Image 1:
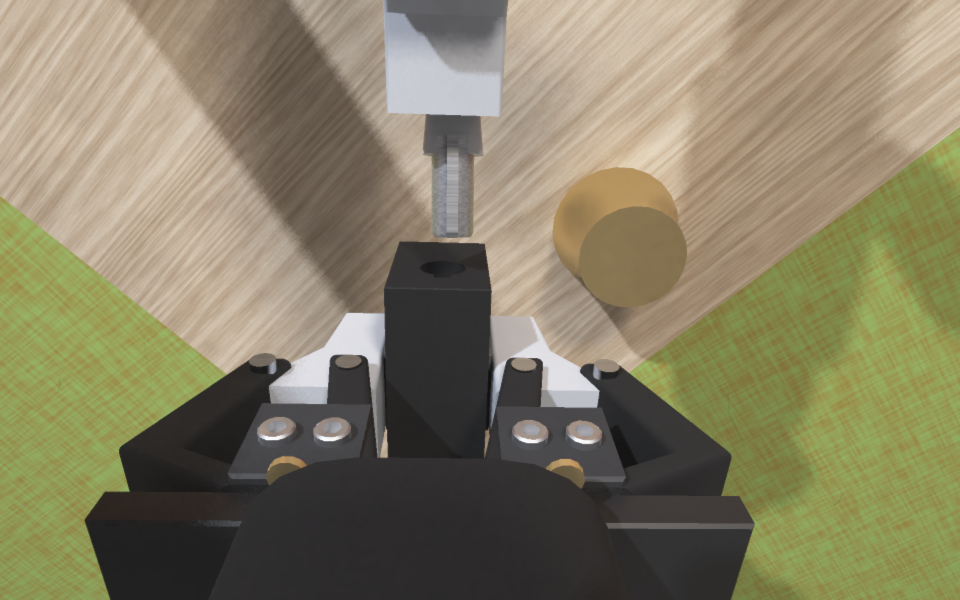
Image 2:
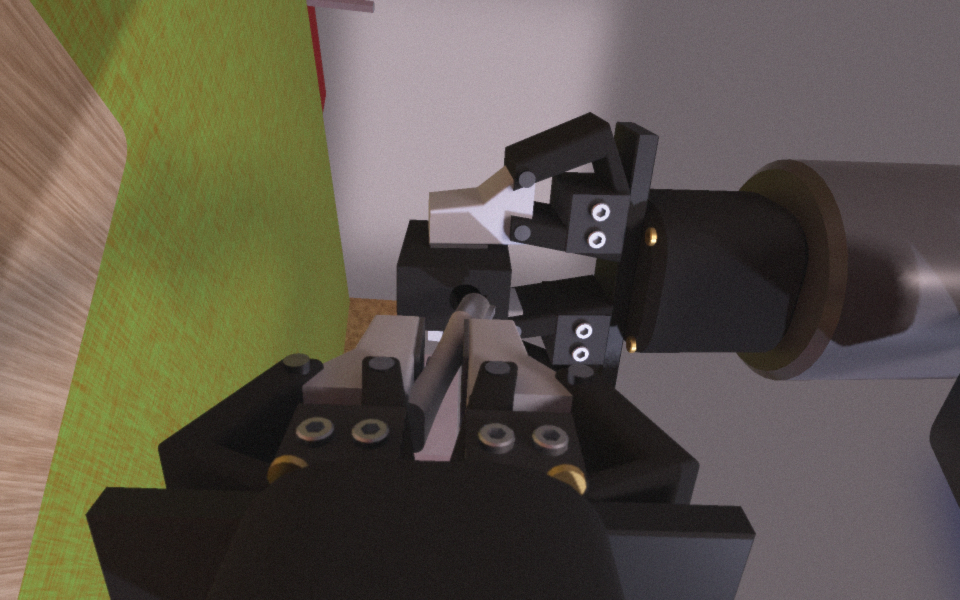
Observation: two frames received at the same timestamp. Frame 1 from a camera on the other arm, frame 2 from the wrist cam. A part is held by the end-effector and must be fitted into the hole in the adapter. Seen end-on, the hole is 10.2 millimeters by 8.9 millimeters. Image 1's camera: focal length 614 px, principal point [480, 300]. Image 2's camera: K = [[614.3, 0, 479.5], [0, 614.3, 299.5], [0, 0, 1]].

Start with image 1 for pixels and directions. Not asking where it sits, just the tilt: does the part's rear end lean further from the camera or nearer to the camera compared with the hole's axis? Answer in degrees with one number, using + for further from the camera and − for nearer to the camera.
14
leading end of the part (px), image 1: [452, 237]
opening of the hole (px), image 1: [443, 267]
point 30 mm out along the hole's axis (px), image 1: [445, 105]
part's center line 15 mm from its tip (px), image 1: [452, 154]
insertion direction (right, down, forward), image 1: [-0.04, 0.93, 0.36]
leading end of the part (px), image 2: [476, 305]
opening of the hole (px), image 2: [465, 299]
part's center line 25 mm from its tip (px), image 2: [450, 353]
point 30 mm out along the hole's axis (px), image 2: [464, 356]
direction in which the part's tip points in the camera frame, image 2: [0.23, -0.42, 0.88]
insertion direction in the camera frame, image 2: [-0.01, -0.43, 0.90]
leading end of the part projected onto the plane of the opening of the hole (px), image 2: [476, 294]
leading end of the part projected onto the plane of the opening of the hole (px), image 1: [451, 272]

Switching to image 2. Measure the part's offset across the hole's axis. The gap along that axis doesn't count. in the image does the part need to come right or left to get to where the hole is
left

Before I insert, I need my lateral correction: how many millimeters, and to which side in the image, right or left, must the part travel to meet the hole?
2.8 mm, left
